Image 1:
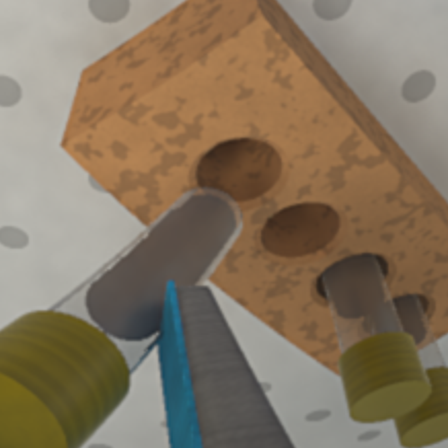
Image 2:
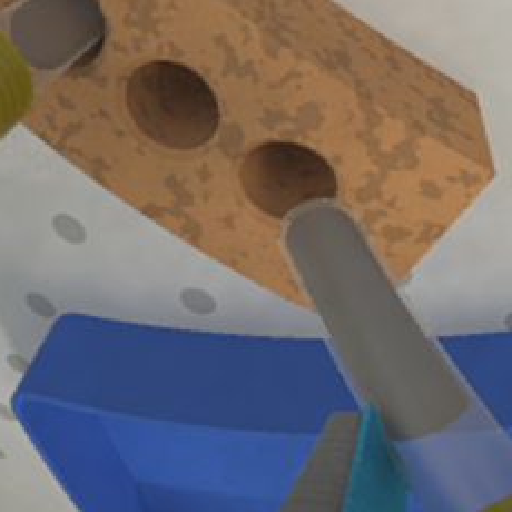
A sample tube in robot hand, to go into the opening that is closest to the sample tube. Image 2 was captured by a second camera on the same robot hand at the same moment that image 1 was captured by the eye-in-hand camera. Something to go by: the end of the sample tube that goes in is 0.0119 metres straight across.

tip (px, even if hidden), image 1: (208, 217)
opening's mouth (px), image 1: (239, 175)
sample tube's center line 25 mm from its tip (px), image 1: (151, 280)
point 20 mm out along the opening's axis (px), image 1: (249, 248)
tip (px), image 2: (315, 225)
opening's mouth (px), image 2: (287, 187)
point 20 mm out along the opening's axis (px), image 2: (266, 266)
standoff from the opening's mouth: 12 mm
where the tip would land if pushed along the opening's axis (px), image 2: (323, 181)
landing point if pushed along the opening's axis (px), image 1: (206, 175)
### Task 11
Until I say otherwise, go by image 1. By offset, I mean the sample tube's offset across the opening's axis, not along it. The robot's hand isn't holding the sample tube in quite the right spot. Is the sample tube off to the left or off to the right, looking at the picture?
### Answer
It's off to the left.
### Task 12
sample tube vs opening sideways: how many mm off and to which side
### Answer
6 mm, left
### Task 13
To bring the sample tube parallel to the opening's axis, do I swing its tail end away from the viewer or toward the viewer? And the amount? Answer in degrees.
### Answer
21.3 degrees away
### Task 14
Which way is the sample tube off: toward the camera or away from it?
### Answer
Toward the camera, 1 mm.
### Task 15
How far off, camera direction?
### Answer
1 mm too close to the camera.
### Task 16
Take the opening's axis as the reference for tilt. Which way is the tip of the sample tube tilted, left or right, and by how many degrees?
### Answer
Right, 17.2 degrees
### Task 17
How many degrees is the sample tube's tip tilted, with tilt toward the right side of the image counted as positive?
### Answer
17.2°
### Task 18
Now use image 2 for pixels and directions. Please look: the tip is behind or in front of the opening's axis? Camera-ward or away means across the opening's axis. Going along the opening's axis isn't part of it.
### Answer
in front
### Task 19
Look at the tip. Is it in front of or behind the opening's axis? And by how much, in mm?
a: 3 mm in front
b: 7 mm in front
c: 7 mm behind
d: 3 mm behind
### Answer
a
